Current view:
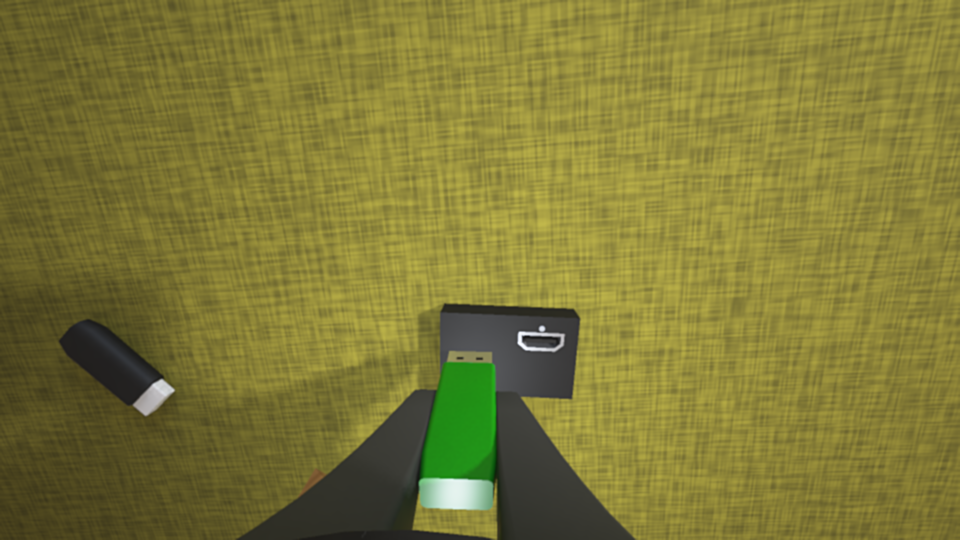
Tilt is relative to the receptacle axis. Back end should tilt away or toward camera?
toward
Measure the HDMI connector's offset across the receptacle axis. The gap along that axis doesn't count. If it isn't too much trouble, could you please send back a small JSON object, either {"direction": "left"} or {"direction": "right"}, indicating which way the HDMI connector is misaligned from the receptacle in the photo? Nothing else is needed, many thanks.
{"direction": "left"}
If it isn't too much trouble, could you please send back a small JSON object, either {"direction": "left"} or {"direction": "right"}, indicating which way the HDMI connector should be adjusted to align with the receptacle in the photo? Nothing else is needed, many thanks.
{"direction": "right"}
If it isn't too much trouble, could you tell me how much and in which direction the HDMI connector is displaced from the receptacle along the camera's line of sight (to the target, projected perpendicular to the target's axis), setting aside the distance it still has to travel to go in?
2.2 mm toward the camera
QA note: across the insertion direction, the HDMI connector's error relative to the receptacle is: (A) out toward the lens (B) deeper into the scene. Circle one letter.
A
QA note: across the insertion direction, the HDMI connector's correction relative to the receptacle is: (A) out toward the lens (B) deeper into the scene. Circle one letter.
B
